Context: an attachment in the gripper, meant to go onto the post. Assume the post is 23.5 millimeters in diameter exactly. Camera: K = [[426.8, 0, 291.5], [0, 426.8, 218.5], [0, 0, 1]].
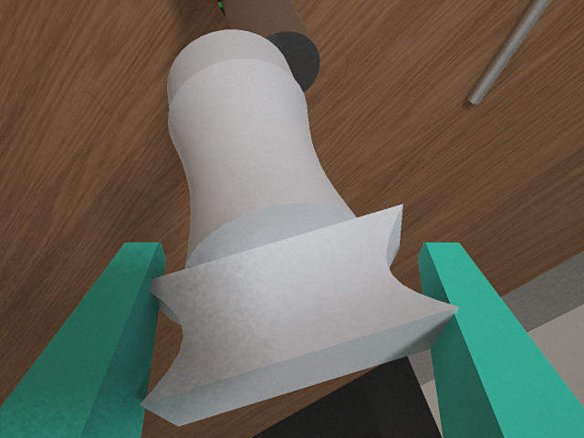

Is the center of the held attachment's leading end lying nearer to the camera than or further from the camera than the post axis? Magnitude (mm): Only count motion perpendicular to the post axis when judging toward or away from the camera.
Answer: 5.1 mm nearer
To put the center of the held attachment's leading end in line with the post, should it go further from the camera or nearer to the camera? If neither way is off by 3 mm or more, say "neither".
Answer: Further
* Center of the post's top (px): (283, 68)
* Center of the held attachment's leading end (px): (230, 89)
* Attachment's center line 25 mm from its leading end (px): (246, 146)
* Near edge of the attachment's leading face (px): (207, 33)
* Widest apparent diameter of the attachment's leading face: 124 px
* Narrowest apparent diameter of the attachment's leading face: 108 px
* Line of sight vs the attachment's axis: 34 deg
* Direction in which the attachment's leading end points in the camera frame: [-0.24, -0.76, 0.61]
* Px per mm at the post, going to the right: 3.3
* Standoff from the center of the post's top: 8.4 mm
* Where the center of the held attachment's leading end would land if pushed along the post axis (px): (226, 73)
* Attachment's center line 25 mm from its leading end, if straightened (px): (246, 146)
